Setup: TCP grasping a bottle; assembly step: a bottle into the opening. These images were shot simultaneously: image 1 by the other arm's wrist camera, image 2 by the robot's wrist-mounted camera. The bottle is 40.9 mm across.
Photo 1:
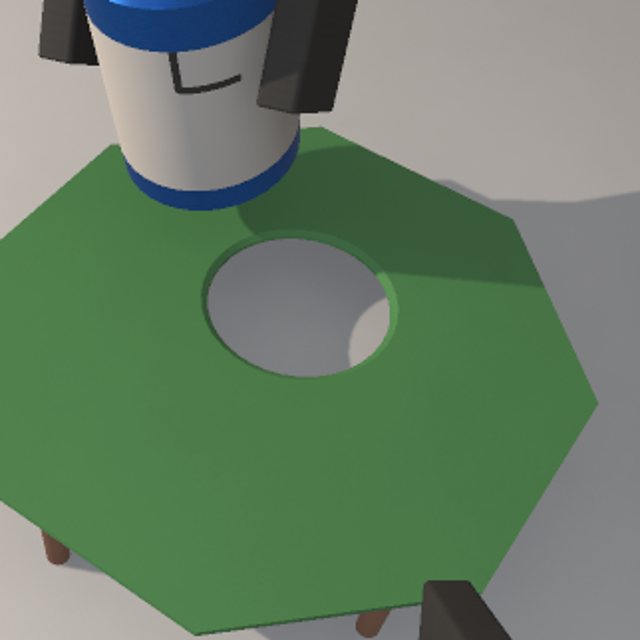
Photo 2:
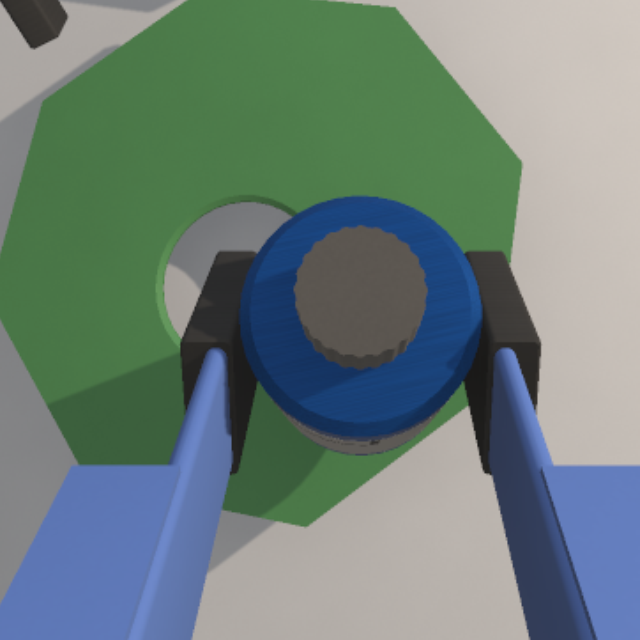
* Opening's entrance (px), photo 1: (299, 300)
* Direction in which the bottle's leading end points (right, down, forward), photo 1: [0.14, 0.45, 0.88]
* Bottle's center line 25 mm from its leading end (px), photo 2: (360, 340)
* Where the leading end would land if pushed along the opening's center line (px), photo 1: (208, 197)
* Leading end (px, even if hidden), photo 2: (360, 360)
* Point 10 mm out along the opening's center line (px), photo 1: (305, 269)
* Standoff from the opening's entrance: 15 mm
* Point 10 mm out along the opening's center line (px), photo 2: (229, 276)
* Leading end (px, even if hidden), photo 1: (212, 149)

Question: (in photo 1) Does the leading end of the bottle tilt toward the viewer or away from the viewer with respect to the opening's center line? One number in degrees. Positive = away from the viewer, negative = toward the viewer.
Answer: 5

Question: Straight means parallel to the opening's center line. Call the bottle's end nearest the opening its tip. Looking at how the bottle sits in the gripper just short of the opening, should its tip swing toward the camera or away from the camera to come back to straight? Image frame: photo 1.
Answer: Its tip should swing 5° toward the camera.
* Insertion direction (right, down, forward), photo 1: [-0.02, 0.51, 0.86]
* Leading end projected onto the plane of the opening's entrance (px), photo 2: (368, 362)

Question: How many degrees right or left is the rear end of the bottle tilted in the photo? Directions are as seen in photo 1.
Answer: 9° left.

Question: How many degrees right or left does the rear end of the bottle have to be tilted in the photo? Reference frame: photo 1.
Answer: 9° right.

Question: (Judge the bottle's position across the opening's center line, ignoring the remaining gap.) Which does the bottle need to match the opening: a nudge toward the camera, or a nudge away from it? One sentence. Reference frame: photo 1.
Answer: It needs a nudge toward the camera.

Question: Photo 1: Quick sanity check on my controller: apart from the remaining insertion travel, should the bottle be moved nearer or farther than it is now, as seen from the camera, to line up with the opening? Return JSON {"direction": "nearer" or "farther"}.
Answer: {"direction": "nearer"}
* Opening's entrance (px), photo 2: (240, 281)
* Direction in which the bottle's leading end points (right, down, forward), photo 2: [0.00, 0.39, 0.92]
